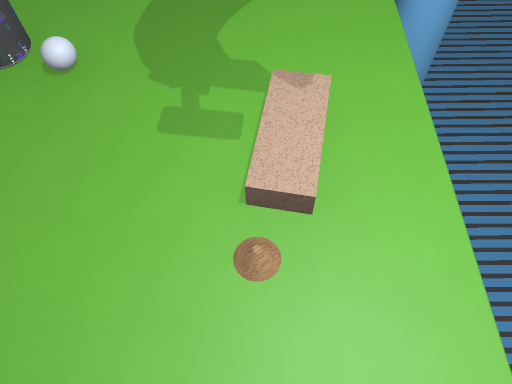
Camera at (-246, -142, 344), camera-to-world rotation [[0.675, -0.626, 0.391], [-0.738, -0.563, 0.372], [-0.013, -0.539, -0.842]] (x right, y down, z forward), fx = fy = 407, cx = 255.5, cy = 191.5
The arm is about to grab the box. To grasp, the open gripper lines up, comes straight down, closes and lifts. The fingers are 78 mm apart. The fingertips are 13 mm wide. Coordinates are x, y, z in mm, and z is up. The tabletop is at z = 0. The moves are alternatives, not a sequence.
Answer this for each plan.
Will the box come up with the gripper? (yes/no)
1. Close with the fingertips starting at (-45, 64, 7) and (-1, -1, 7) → no
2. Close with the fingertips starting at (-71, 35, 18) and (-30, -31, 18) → yes
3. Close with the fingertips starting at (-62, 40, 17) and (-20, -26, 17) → yes
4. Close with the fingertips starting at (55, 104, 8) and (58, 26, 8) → no
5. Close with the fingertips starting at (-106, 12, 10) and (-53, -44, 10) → yes
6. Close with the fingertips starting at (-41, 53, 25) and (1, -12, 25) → yes
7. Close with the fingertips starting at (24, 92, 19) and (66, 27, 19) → yes
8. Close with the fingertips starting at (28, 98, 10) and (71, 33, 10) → yes
